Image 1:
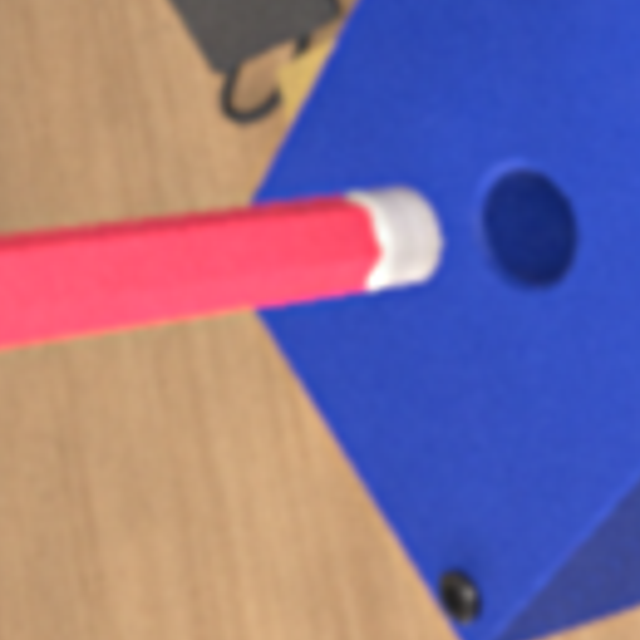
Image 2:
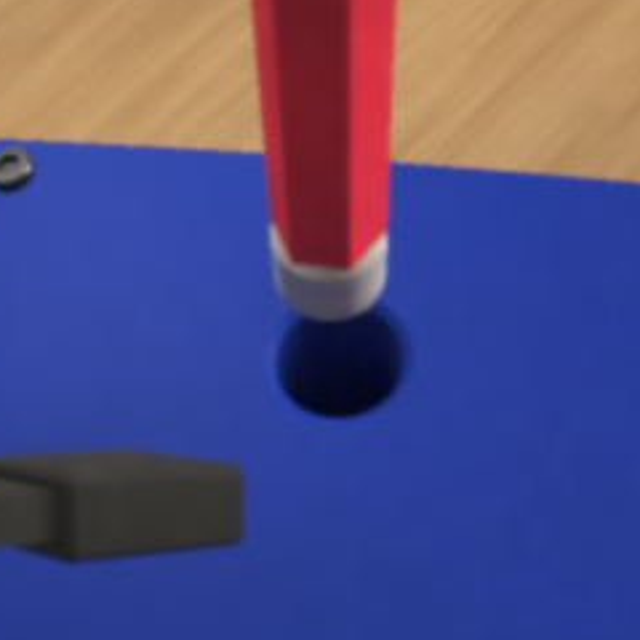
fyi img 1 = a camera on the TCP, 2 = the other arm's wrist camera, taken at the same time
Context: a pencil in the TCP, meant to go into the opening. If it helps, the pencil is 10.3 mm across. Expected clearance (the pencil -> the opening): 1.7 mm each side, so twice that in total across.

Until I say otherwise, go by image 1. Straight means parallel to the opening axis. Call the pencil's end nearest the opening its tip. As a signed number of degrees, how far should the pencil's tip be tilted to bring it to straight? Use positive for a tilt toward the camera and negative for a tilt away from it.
-3°

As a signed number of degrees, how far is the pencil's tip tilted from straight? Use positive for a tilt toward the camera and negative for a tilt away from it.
+3°

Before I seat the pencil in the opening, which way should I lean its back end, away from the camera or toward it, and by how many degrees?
Toward the camera, by 3 degrees.

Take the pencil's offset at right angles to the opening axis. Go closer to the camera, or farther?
Closer.

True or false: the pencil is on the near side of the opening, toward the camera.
False

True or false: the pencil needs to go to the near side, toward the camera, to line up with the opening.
True

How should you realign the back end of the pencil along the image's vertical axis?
Tilt it up

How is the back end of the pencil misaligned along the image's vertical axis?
Tilted down
